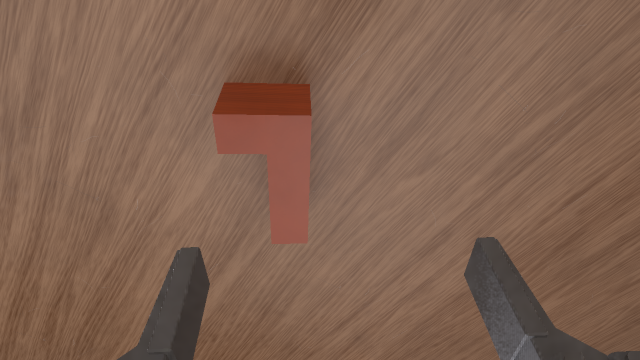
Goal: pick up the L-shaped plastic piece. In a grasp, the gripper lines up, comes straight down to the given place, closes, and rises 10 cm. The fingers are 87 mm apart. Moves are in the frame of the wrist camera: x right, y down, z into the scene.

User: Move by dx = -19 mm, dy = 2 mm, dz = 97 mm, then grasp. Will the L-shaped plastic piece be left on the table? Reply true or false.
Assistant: false

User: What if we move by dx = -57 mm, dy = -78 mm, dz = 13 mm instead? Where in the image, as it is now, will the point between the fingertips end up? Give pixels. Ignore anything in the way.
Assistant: (180, 39)

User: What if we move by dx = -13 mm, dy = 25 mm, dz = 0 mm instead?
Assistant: (299, 337)

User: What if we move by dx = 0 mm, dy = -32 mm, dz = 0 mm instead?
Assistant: (339, 163)

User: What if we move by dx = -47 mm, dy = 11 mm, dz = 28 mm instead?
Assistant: (219, 274)
